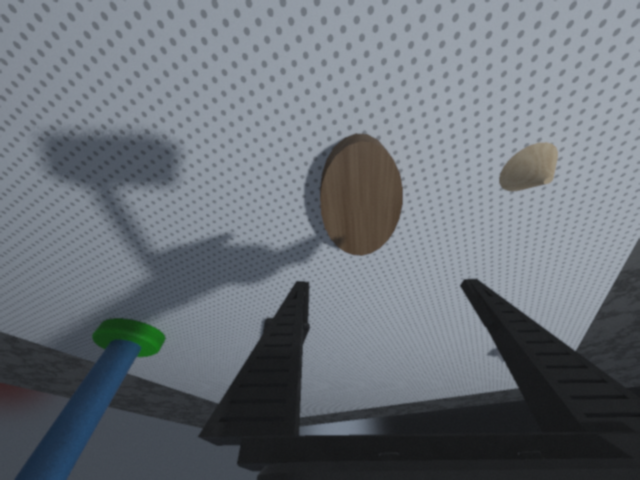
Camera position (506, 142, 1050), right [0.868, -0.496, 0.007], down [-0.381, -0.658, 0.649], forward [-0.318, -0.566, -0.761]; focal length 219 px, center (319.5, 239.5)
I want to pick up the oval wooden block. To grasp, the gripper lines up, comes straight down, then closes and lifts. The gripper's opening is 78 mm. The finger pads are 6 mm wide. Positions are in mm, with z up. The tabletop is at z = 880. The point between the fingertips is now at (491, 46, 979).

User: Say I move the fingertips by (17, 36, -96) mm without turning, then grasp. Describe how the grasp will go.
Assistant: It slips out as the fingers close.

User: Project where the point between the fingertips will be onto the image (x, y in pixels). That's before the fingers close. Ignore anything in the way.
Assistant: (360, 143)

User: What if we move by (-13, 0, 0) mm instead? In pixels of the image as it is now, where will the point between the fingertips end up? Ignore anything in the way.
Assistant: (362, 290)

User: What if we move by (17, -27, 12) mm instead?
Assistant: (439, 319)
